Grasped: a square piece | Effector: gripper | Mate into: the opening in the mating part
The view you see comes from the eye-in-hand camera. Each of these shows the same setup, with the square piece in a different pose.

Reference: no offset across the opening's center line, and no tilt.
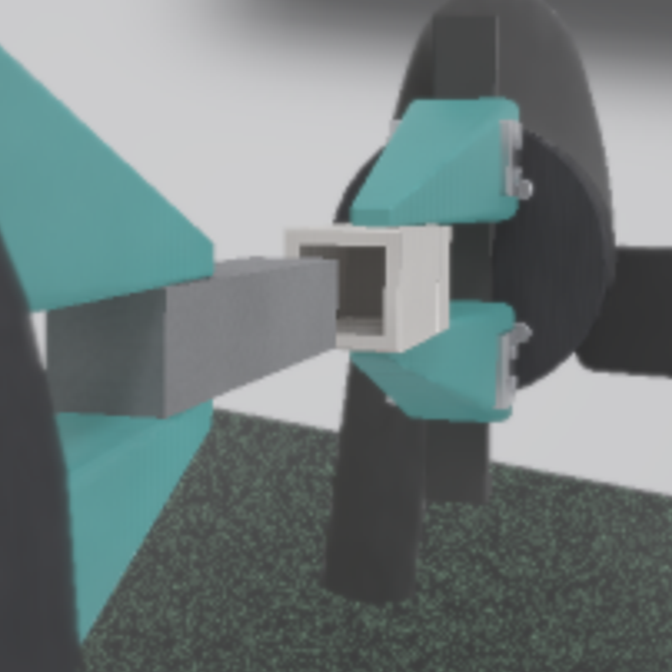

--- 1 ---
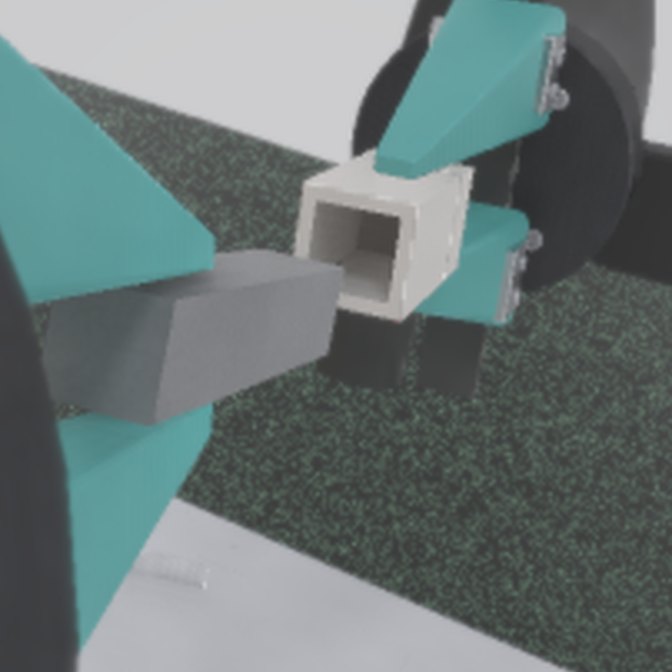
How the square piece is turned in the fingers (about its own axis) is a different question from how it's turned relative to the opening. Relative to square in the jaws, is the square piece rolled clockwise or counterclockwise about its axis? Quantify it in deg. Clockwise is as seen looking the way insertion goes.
Clockwise, 11°
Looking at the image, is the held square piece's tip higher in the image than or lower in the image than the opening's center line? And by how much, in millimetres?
Lower, 1.7 mm
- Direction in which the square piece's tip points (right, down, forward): [0.28, -0.03, 0.96]

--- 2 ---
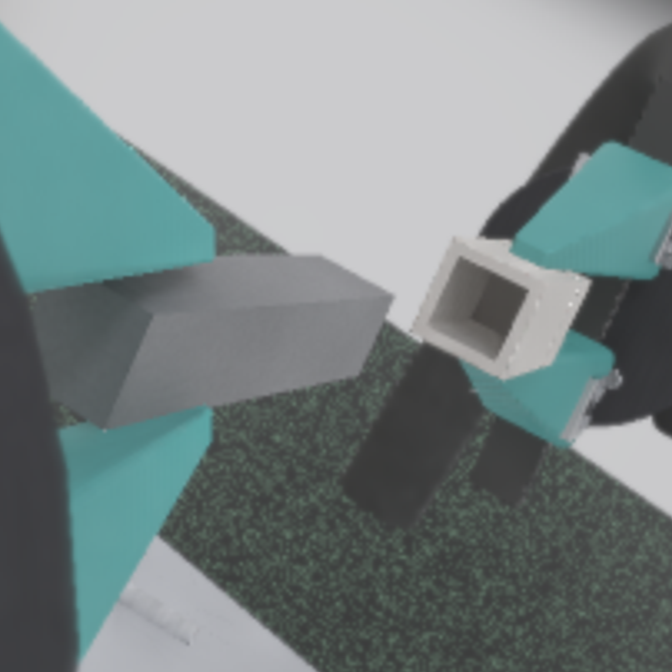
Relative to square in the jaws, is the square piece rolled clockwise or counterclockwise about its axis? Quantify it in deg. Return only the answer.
Clockwise, 25°
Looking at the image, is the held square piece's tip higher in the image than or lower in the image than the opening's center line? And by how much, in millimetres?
Higher, 0.8 mm
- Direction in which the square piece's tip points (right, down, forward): [0.42, 0.01, 0.91]

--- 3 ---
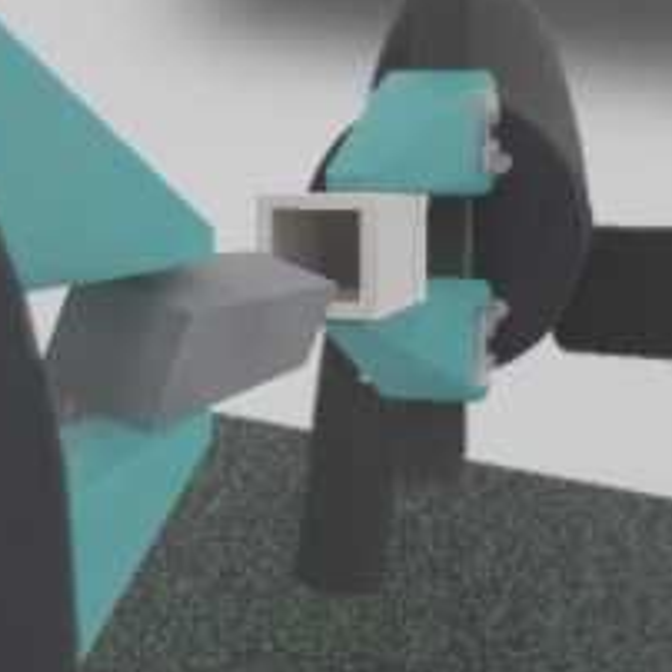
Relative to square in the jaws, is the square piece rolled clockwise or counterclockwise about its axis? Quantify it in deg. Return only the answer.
Clockwise, 21°
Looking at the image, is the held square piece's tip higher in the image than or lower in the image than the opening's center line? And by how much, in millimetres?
Lower, 6.7 mm
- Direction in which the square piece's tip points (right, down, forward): [0.25, -0.01, 0.97]

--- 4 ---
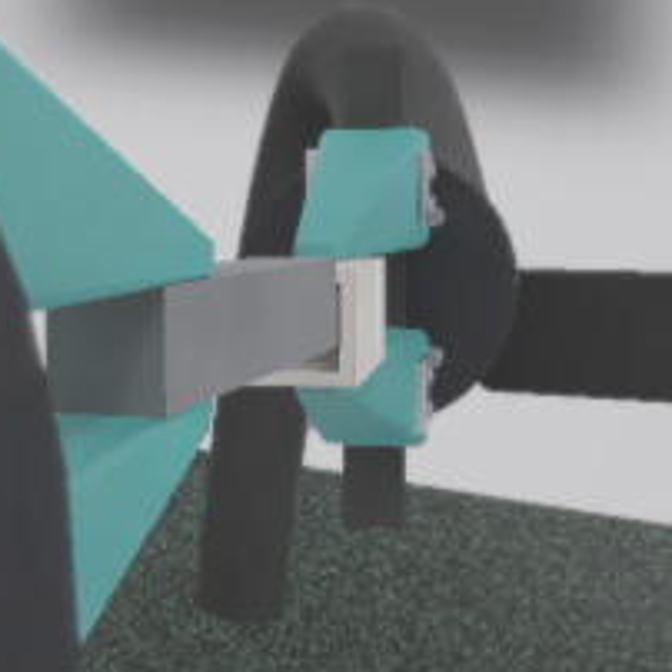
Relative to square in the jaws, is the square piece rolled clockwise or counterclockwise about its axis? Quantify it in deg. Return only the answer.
Counterclockwise, 1°
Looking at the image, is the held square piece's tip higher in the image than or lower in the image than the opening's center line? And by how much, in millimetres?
Higher, 5.9 mm
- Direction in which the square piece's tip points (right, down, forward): [0.28, -0.03, 0.96]

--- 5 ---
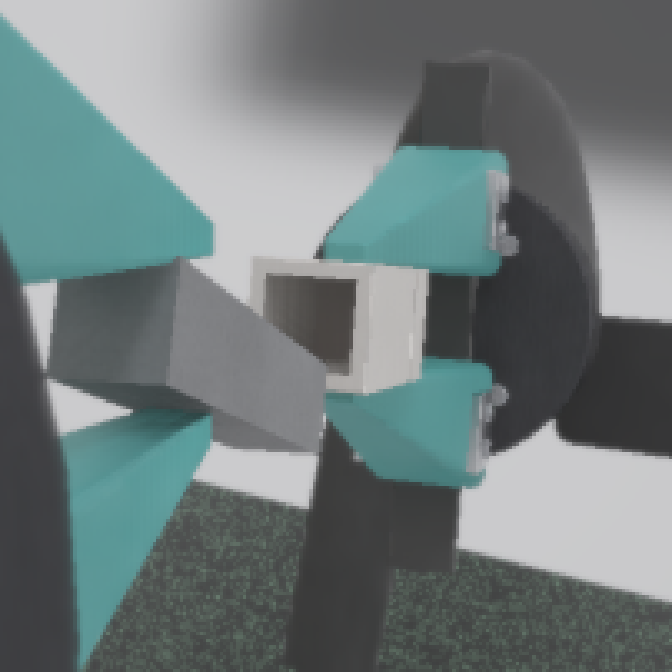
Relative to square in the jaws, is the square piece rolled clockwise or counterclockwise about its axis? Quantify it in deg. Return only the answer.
0°
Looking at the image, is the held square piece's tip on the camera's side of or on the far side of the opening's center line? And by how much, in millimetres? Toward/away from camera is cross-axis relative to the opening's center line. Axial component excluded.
Far side, 2.2 mm
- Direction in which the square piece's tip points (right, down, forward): [0.24, 0.25, 0.94]

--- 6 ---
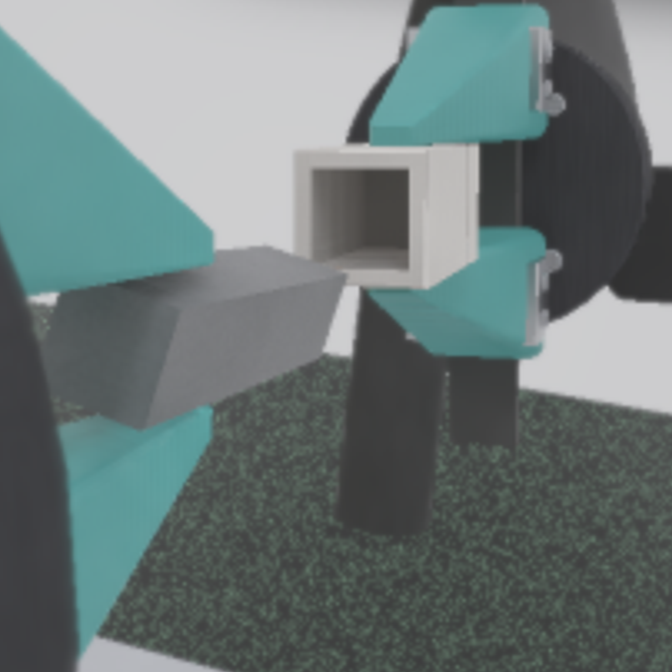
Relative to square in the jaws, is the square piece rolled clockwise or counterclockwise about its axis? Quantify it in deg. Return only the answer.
Clockwise, 17°
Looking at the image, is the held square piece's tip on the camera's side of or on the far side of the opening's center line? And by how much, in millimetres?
Far side, 12.5 mm
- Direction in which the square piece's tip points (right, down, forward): [0.28, -0.03, 0.96]

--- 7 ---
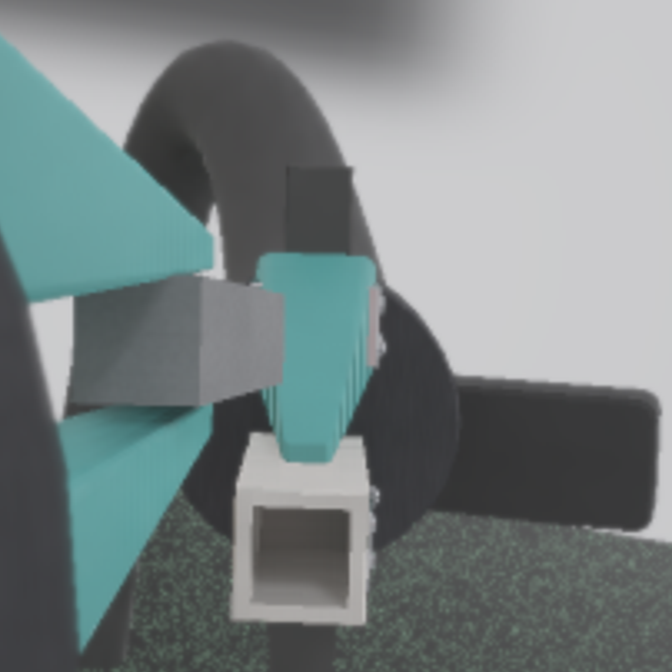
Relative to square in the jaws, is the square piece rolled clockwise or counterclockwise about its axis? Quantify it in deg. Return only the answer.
0°
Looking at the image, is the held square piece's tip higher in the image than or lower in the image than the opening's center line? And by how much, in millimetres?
Higher, 31.7 mm
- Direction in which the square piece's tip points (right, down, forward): [0.12, 0.07, 0.99]
